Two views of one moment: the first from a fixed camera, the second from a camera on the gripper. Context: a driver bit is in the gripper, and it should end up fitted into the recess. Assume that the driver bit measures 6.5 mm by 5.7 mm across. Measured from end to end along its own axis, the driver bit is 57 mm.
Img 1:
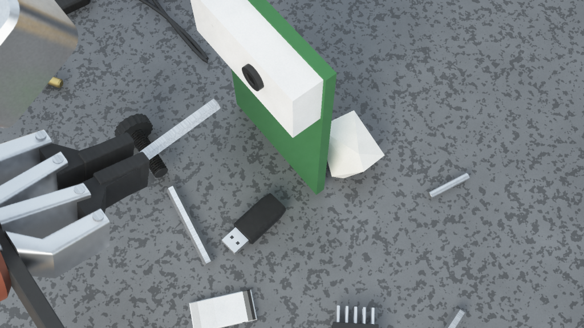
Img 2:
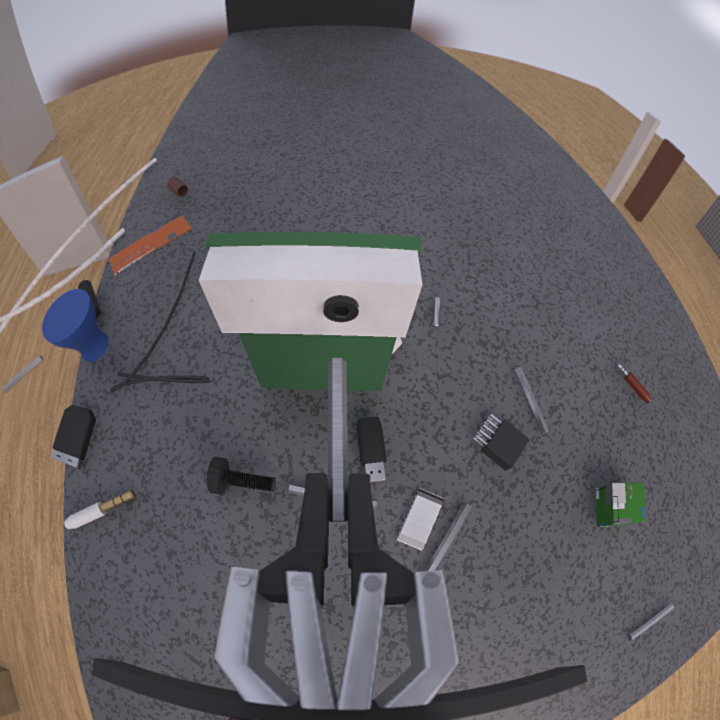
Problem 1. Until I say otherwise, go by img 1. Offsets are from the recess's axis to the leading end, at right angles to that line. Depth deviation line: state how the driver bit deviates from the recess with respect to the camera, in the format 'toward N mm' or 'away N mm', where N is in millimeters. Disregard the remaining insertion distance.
away 3.1 mm
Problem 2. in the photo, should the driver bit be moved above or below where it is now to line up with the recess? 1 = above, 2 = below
1
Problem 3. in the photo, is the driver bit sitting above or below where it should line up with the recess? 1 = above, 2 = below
2
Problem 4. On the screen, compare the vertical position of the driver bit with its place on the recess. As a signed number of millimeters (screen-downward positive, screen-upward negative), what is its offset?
+0.8 mm
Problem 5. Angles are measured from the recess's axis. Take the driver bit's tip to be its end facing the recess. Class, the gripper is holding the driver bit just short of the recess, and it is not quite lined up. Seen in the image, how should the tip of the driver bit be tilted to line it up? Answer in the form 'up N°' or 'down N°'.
down 2.1°
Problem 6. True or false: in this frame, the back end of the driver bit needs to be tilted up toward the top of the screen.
True
